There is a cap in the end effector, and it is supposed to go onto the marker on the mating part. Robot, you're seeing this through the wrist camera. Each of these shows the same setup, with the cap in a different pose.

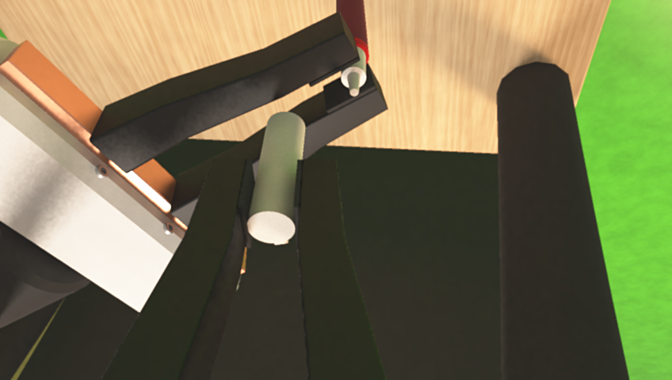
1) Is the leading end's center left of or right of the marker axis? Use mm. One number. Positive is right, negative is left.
-21.7

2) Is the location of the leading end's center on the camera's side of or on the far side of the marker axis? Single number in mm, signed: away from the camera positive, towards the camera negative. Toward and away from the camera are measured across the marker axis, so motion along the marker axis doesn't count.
14.0

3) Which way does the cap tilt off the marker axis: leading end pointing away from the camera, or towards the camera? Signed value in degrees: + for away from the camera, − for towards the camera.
0

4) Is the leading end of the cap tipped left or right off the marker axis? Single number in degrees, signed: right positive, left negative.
1

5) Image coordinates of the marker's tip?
(354, 92)

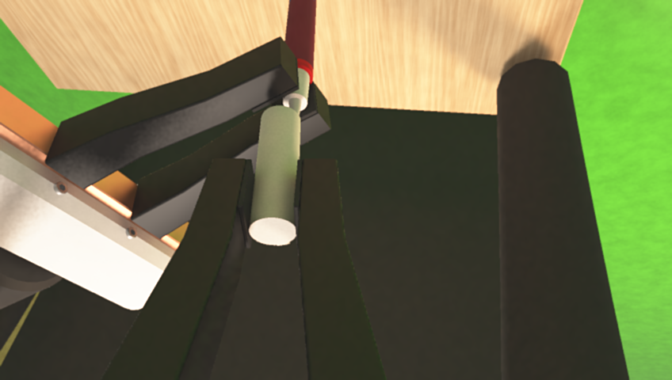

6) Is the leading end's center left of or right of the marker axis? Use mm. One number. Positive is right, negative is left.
-4.2

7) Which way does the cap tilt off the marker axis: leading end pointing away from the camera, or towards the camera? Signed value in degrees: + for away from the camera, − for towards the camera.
2

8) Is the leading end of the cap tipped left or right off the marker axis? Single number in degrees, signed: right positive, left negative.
-1

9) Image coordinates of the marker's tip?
(293, 120)

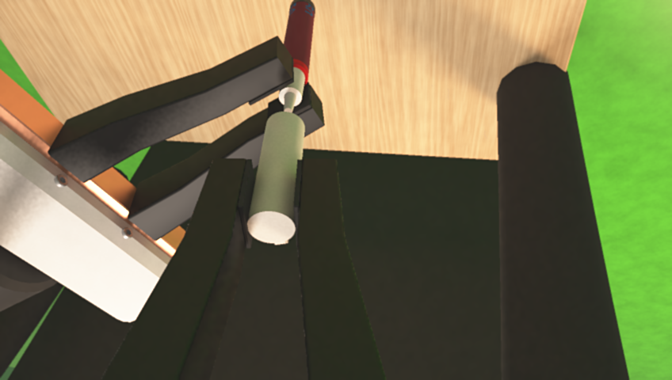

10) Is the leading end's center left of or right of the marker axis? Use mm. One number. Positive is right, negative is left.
-0.1

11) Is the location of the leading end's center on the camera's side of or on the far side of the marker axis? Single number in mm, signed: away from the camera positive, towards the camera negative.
0.5

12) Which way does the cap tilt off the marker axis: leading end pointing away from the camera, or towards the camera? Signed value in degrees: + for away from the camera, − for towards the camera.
0

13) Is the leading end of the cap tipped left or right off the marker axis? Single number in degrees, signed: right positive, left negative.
0

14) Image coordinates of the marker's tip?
(288, 111)

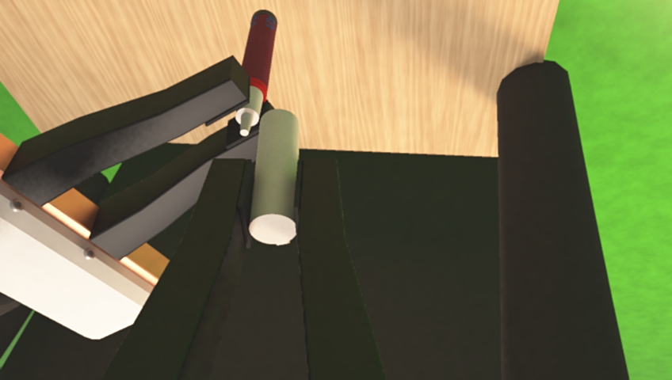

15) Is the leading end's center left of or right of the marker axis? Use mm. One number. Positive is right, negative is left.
11.2

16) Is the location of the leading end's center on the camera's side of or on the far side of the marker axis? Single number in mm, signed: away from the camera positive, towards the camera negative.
-7.9

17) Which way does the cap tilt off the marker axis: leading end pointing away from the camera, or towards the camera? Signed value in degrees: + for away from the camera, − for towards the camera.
-1

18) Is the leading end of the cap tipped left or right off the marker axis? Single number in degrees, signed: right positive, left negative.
-2

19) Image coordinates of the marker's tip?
(244, 132)

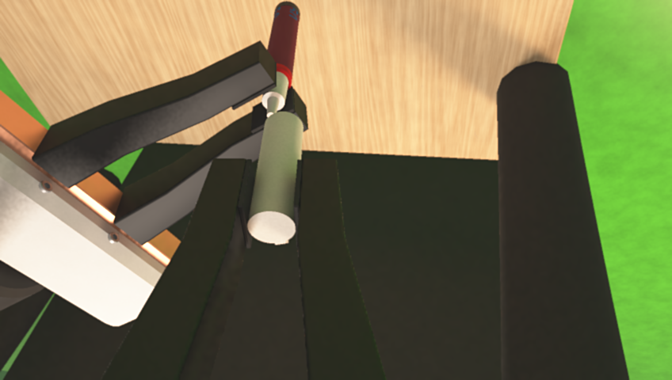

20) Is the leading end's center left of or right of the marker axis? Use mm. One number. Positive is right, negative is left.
4.9

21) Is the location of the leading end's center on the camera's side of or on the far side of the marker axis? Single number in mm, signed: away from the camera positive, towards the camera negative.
-2.4

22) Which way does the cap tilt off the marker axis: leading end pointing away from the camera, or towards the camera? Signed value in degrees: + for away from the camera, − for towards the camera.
0

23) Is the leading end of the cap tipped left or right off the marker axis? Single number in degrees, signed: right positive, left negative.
0

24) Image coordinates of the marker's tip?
(271, 115)

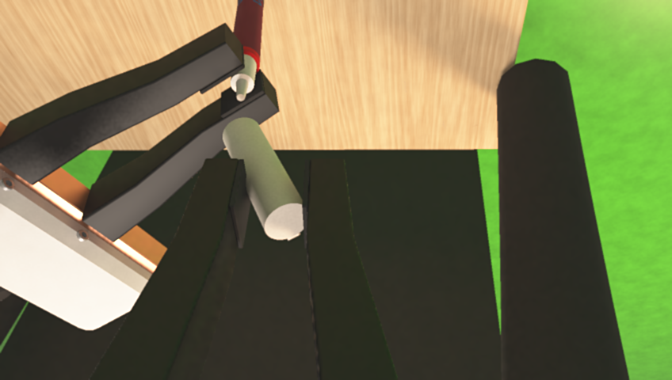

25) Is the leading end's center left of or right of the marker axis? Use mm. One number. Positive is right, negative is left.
1.5

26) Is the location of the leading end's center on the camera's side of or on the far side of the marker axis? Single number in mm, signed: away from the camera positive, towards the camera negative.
5.8

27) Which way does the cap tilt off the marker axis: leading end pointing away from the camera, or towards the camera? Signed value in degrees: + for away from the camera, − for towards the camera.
6

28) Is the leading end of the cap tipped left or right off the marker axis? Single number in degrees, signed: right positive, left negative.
-19

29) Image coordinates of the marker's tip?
(240, 97)

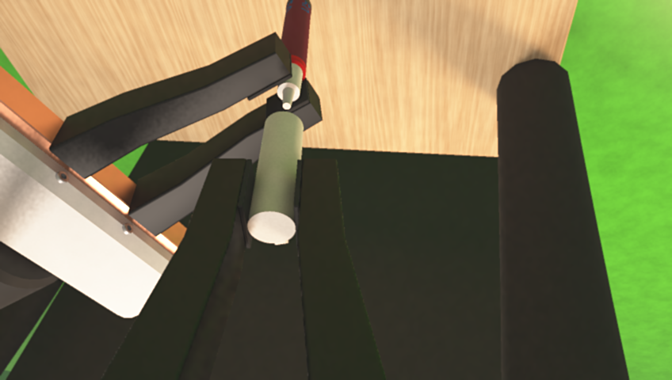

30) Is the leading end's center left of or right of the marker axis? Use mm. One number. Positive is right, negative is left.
0.0

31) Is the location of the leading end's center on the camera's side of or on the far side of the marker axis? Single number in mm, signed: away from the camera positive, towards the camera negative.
0.0

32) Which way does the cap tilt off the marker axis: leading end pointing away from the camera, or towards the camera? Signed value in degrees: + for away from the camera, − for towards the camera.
0

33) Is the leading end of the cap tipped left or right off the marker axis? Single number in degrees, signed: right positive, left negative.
0

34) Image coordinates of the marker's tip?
(286, 106)

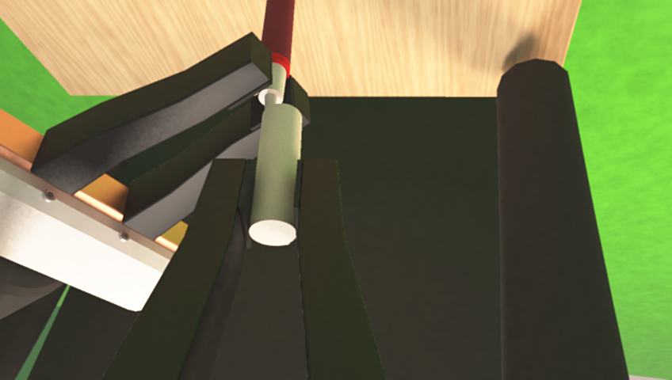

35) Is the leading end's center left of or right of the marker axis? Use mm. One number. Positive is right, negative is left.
4.3

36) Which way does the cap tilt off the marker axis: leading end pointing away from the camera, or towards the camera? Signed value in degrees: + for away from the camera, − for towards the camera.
0

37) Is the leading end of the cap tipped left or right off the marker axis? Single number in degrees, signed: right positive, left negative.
0

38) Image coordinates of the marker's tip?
(269, 116)
